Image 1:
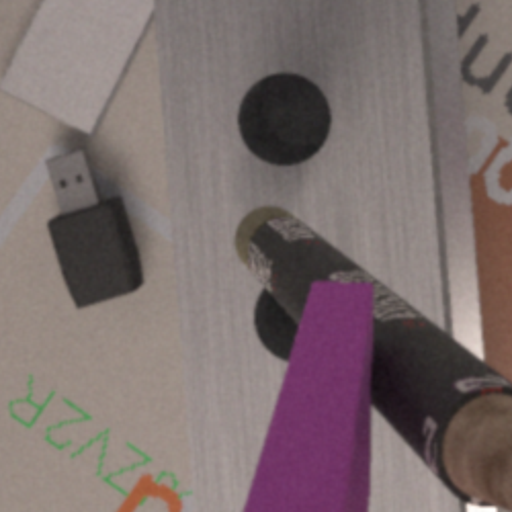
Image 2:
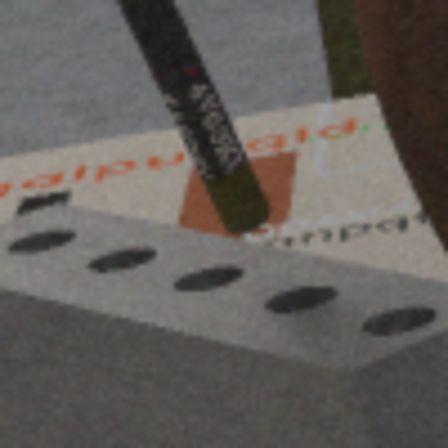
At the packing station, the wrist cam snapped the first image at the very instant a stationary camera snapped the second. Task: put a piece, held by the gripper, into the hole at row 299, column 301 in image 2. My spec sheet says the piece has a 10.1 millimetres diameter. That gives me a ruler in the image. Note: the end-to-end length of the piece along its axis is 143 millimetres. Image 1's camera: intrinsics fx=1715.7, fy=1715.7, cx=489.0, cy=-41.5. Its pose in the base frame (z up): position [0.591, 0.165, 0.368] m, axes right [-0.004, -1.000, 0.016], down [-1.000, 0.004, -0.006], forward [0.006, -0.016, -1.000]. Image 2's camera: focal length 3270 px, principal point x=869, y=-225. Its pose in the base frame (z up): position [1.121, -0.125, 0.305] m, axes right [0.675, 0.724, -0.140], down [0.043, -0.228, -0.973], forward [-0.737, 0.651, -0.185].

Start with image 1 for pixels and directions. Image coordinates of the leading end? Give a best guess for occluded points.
x=267, y=238
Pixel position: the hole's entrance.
x=284, y=119
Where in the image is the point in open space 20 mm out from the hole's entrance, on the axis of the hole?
x=270, y=131
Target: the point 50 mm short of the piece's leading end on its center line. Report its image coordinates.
x=331, y=297
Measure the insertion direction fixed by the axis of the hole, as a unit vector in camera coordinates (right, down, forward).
[-0.02, 0.01, 1.00]
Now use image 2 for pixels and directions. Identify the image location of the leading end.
x=250, y=223
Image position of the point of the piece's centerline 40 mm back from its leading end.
x=172, y=57
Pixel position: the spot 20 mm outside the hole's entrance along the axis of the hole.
x=283, y=204
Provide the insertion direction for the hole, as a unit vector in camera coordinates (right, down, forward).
[0.14, 0.97, 0.19]
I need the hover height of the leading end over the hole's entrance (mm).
13 mm
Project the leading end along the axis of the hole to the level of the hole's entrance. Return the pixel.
x=261, y=284
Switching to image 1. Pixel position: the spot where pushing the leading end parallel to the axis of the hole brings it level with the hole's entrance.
x=276, y=225
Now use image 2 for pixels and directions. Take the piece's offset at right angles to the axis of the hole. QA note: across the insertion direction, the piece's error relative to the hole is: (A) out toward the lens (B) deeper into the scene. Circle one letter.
B
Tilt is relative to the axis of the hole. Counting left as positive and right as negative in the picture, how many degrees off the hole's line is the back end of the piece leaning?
13°
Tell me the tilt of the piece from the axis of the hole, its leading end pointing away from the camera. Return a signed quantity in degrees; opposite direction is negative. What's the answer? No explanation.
8
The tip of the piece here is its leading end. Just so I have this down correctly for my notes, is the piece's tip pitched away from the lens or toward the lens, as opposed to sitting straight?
Away
